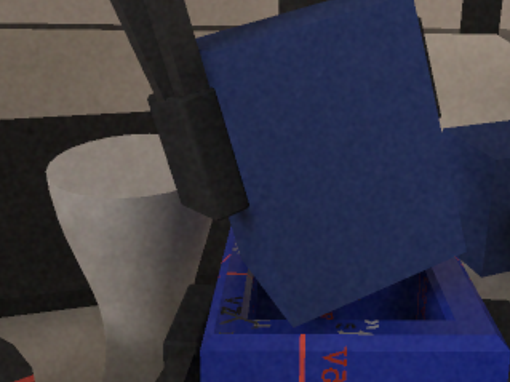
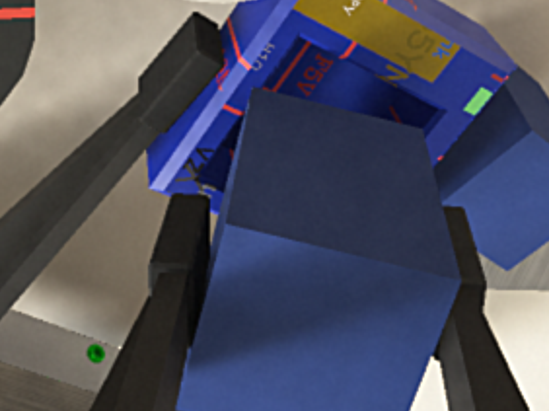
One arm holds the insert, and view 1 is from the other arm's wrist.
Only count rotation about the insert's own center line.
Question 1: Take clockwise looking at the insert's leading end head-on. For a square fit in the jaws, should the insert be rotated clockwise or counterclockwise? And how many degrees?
clockwise, 13 degrees
